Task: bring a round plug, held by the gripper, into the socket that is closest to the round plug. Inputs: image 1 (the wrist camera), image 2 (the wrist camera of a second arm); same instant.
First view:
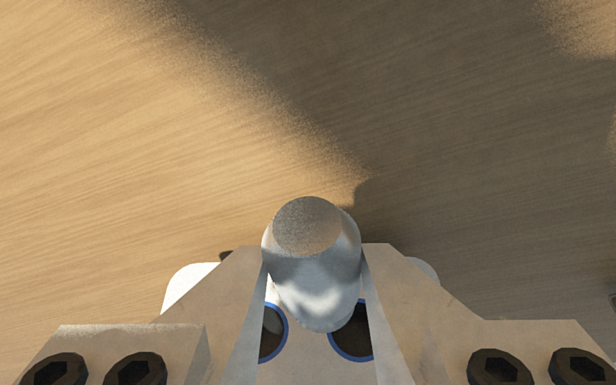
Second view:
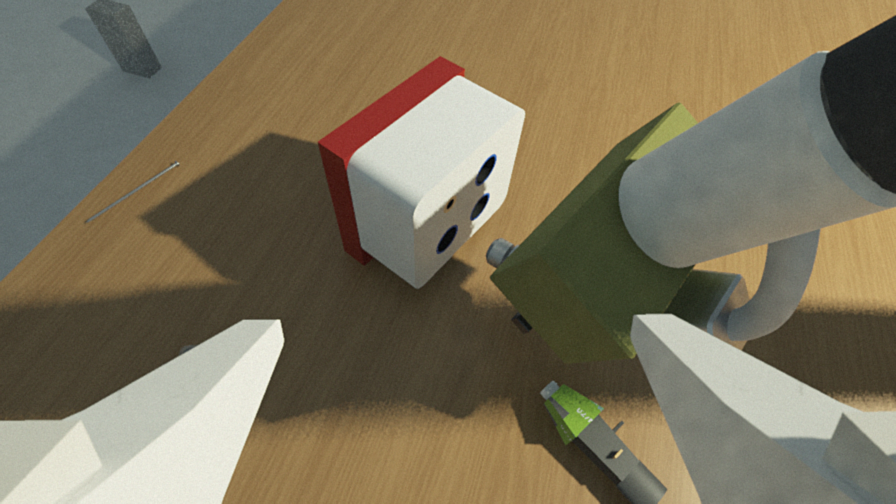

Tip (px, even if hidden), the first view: (323, 303)
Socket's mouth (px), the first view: (358, 328)
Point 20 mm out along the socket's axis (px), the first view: (361, 304)
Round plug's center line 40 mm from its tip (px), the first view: (308, 231)
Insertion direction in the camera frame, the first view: [0.06, 0.64, 0.76]
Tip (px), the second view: (491, 248)
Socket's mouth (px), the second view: (447, 239)
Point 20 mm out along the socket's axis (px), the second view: (472, 256)
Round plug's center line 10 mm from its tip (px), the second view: (504, 256)
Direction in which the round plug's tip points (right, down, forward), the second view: [-0.81, -0.48, 0.33]
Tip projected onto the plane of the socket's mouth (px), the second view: (458, 226)
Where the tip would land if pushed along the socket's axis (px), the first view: (325, 334)
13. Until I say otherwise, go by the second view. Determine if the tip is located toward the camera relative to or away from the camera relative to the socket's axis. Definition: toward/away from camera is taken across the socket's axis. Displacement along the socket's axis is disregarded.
Away
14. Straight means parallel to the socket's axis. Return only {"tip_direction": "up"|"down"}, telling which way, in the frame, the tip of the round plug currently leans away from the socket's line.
{"tip_direction": "down"}
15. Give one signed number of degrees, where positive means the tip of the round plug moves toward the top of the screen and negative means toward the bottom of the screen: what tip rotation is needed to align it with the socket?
4
